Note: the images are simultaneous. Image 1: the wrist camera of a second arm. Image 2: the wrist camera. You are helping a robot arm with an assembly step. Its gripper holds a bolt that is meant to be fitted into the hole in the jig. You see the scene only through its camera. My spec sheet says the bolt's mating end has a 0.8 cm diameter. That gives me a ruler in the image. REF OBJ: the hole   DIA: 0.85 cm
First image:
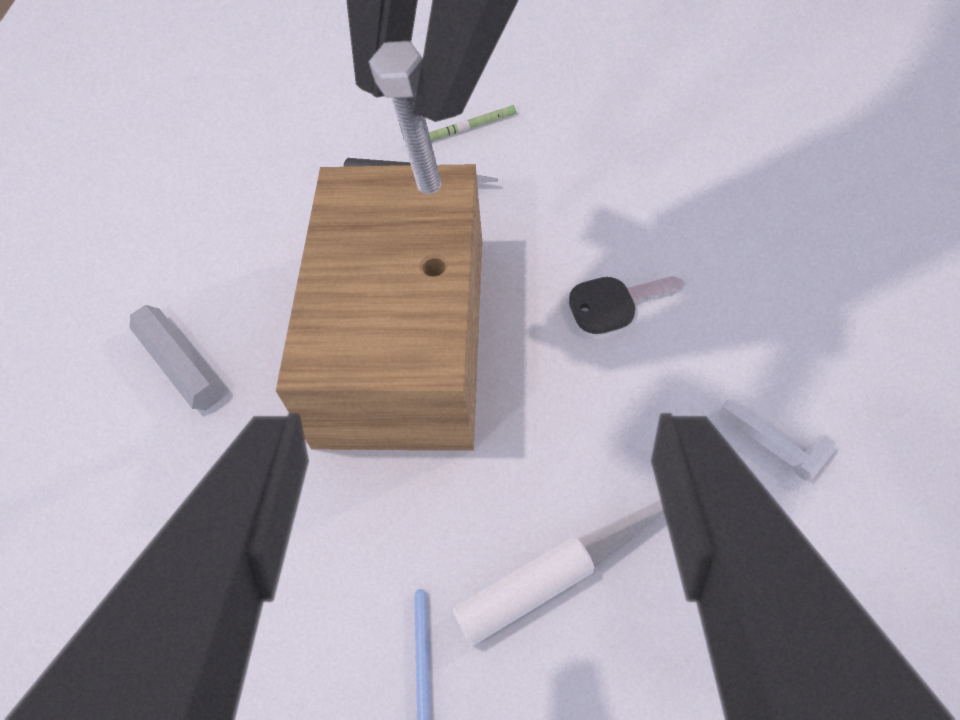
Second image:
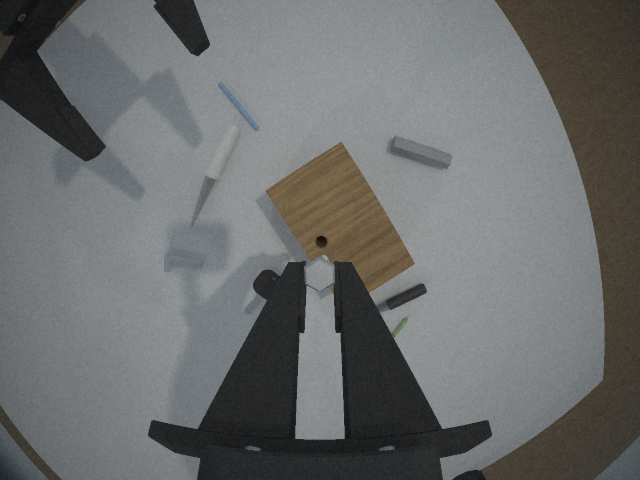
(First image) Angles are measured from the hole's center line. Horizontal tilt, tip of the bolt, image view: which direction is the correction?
Left
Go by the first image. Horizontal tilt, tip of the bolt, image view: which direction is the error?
Right
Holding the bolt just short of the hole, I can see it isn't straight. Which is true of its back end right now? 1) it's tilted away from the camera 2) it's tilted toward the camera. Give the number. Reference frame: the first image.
2
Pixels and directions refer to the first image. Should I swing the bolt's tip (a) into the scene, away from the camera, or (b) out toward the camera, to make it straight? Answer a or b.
b
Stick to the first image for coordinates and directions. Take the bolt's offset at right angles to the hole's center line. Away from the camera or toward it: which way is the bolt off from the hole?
away
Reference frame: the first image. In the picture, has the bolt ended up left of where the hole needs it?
No
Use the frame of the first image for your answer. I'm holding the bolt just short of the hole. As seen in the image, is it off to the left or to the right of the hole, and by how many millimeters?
To the right, 3.2 mm
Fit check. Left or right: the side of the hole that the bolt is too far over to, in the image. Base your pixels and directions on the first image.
Right
